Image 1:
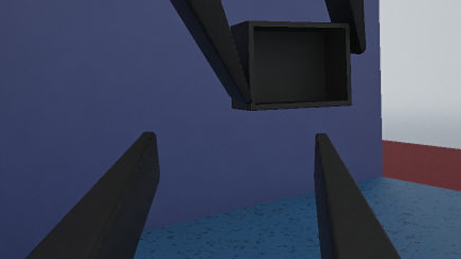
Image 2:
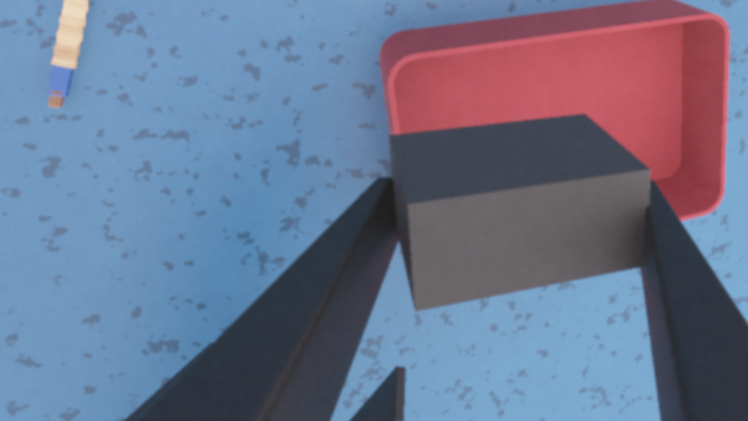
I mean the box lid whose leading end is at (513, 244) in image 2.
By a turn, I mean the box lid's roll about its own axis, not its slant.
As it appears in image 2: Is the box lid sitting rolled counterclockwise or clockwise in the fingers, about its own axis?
counterclockwise
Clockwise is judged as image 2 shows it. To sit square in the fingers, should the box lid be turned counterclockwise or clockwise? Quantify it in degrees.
clockwise, 20°
